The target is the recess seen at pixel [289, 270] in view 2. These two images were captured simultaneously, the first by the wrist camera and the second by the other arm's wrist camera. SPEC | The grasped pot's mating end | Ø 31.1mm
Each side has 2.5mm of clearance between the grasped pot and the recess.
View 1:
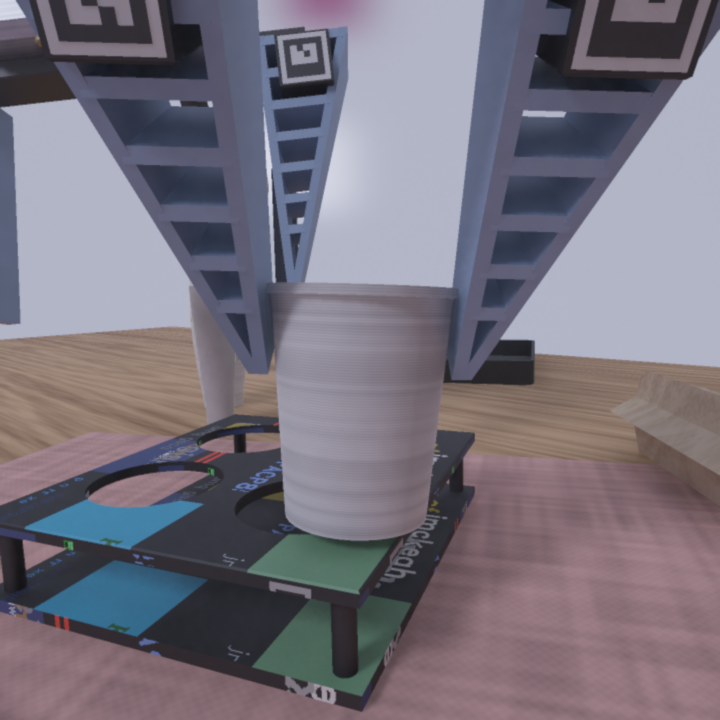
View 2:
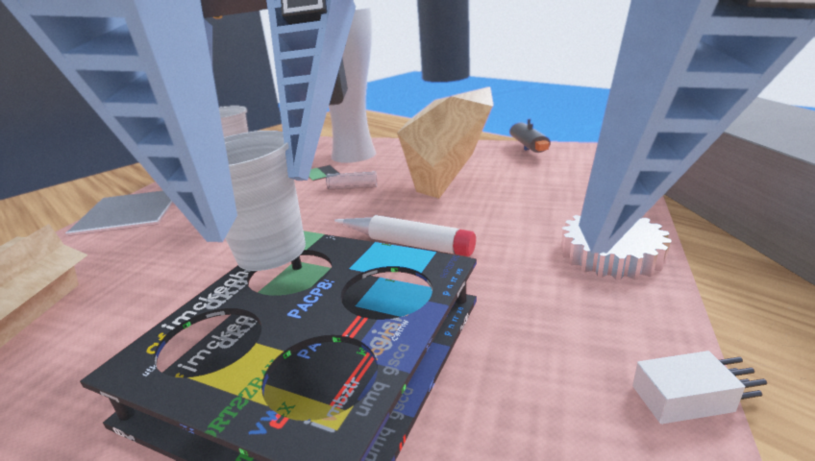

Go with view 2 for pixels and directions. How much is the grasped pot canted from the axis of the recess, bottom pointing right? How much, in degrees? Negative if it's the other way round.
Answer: 3.4
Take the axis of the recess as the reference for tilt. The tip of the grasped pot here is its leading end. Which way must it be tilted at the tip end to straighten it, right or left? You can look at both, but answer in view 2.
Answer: left
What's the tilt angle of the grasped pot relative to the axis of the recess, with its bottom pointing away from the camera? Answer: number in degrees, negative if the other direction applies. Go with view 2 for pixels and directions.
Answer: 0.8
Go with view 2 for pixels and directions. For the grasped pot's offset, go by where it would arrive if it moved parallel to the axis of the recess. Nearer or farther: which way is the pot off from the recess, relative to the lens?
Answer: Farther
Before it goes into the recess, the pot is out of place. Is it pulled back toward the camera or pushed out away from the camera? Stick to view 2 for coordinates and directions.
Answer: Pushed out
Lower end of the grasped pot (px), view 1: (355, 511)
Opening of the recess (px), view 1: (309, 502)
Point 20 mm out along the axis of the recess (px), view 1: (306, 422)
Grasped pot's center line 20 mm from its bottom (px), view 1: (358, 422)
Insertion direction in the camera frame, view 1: [0.02, 0.99, 0.14]
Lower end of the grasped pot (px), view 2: (271, 251)
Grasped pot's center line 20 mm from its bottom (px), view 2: (258, 212)
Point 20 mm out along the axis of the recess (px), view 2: (280, 229)
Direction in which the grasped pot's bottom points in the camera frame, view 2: [0.12, 0.86, 0.50]
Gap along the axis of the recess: 3 mm
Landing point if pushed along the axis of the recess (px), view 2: (272, 256)
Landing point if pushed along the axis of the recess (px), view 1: (356, 523)
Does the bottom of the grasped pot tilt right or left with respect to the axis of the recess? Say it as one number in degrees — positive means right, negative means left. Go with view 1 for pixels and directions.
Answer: -2.9
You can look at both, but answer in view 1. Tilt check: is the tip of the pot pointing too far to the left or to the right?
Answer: left
